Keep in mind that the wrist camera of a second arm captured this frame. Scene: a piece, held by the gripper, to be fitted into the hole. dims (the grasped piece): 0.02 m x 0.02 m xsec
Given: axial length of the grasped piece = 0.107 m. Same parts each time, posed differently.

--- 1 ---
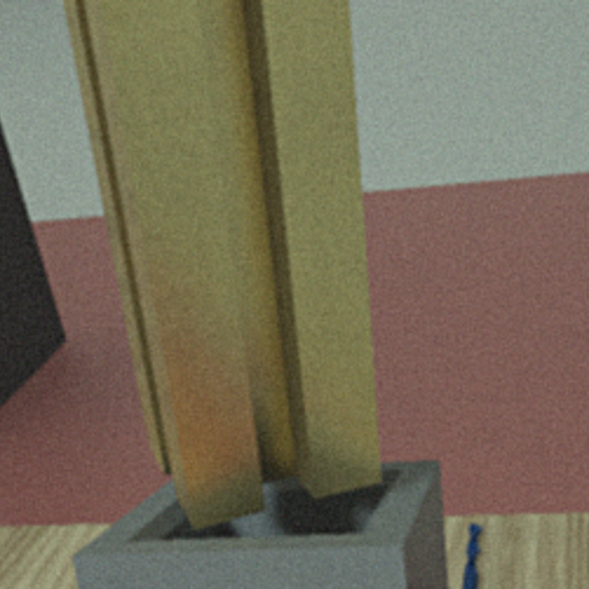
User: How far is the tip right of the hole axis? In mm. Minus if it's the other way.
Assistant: -1.0
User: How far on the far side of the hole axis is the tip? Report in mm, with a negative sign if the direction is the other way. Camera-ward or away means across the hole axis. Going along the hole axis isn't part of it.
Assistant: 2.1

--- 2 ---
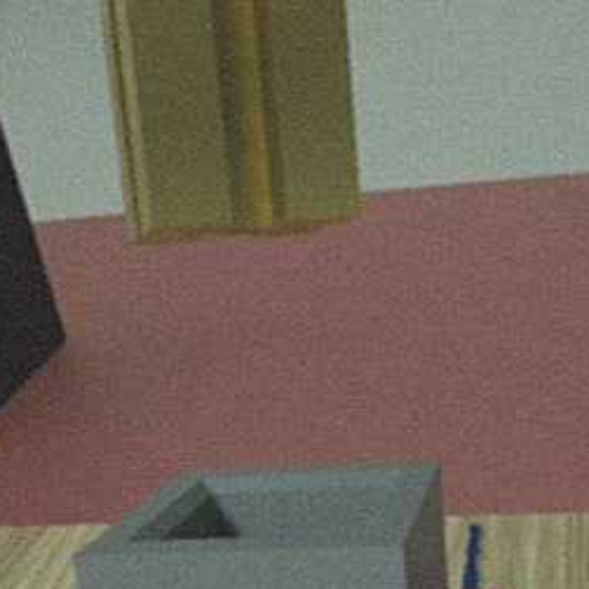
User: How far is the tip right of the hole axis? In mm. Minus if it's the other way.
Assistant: -0.4
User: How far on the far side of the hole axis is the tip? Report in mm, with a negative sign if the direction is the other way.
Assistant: 2.6

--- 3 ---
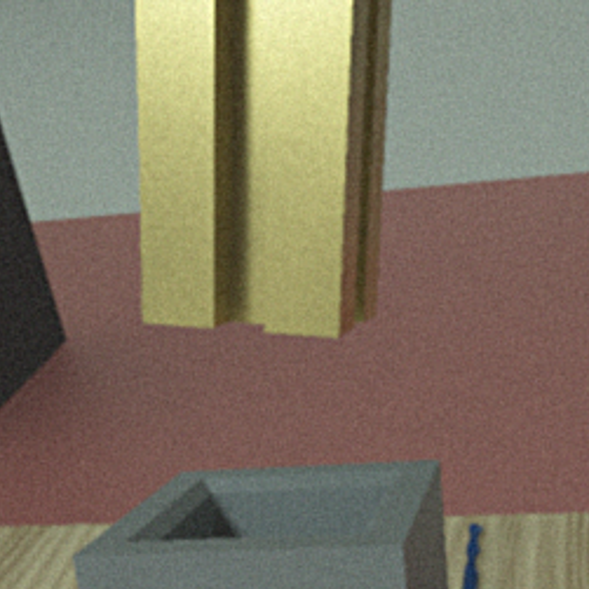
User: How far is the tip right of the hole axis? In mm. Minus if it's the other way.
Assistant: 1.5
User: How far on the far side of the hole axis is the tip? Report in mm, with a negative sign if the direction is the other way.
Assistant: 5.2

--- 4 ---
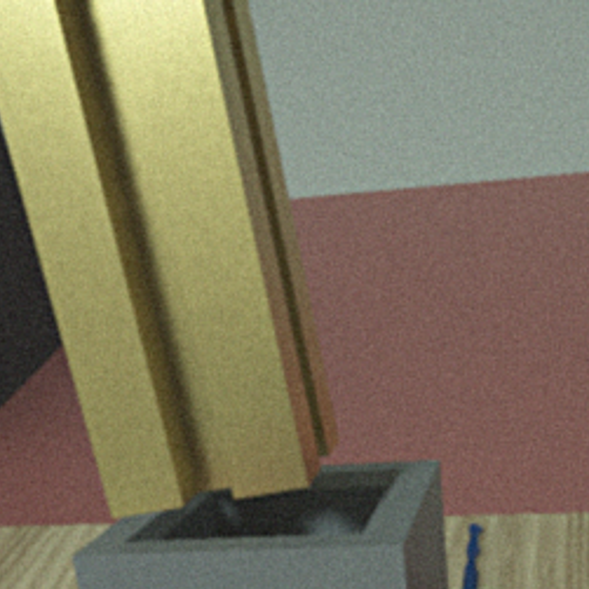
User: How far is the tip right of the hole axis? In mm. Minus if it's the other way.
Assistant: -4.0
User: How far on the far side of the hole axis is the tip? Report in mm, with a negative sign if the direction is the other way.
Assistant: -1.1

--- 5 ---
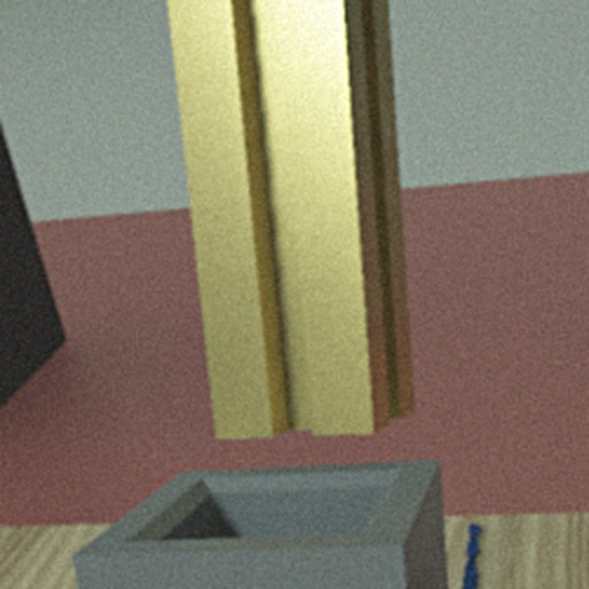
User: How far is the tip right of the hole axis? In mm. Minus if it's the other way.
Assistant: 6.3
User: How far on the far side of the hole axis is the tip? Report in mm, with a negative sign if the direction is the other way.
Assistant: 23.1

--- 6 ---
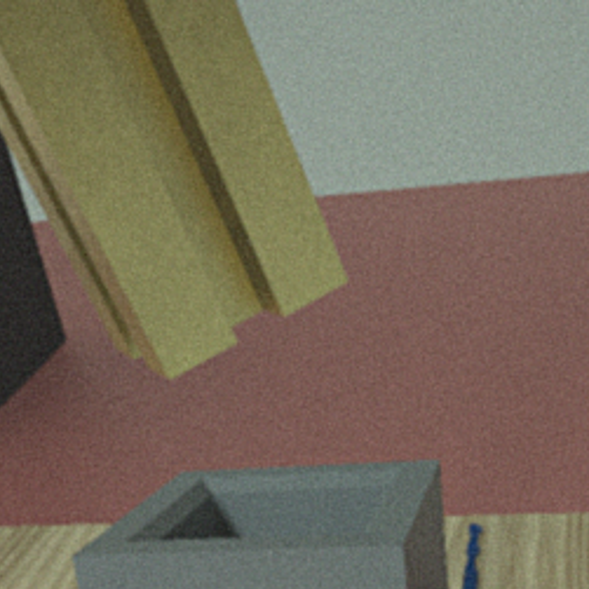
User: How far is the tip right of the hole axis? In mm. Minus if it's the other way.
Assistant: -2.7
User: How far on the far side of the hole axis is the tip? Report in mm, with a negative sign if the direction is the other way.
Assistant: 0.9

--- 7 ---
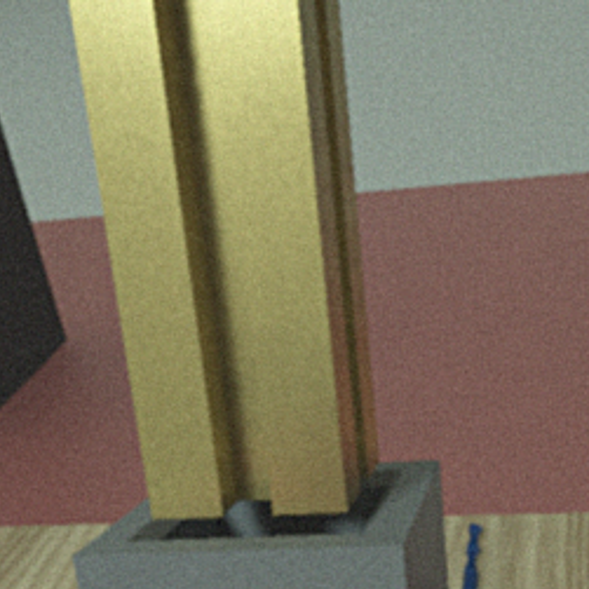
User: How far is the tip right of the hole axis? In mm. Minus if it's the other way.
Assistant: 0.0
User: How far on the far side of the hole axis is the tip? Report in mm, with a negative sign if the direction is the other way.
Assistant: 0.0

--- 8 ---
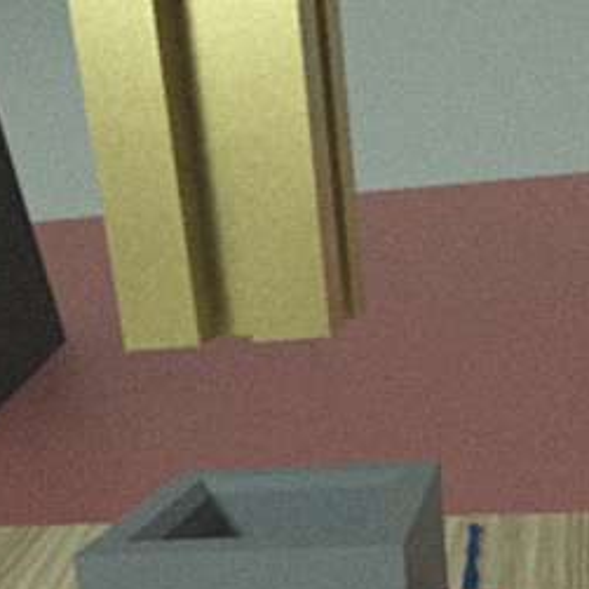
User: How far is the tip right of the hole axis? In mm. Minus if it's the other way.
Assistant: 0.0
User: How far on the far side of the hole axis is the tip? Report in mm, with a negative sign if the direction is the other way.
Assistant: 0.0
